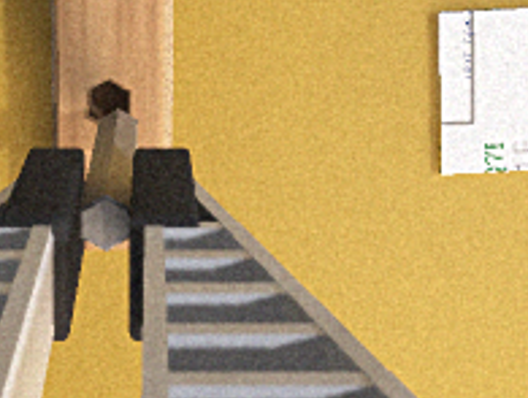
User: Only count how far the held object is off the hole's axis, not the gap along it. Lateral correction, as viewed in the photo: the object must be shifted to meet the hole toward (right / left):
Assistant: Left

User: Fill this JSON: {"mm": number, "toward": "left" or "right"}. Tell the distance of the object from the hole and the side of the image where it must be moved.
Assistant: {"mm": 2.1, "toward": "left"}

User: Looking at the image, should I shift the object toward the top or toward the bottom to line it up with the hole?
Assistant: Shift it toward the top of the image.

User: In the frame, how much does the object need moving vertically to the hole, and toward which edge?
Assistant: 3.4 mm, toward the top edge

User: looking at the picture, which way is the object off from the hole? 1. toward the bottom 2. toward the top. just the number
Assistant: 1
